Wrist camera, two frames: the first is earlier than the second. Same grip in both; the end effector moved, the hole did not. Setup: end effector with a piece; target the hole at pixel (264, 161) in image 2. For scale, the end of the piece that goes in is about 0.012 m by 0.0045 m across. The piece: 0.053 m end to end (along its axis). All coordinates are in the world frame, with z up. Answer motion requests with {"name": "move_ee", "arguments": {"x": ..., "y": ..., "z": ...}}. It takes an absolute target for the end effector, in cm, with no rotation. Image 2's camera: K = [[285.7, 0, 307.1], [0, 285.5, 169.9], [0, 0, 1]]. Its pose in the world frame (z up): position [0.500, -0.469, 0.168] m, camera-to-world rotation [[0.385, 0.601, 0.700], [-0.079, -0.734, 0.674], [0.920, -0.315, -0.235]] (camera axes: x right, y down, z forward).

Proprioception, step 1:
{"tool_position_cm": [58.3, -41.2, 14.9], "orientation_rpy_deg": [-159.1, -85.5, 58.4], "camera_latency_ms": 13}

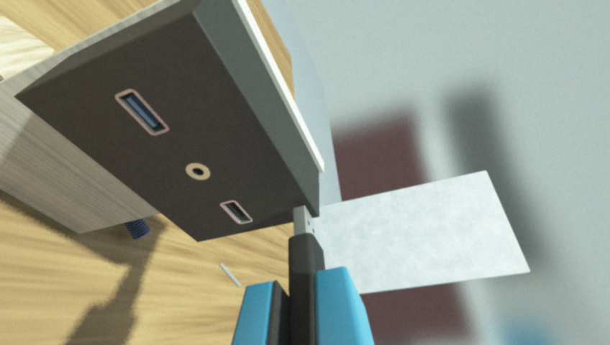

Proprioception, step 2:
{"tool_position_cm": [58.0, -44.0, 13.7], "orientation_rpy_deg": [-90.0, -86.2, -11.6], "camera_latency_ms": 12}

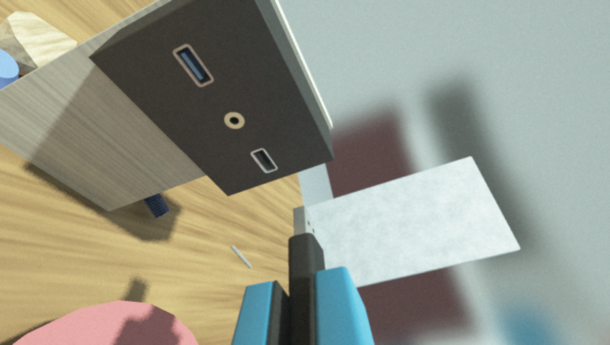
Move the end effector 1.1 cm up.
{"name": "move_ee", "arguments": {"x": 58.0, "y": -44.0, "z": 14.8}}
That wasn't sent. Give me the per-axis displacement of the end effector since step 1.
[-0.3, -2.8, -1.2]
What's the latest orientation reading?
[-90.0, -86.2, -11.6]
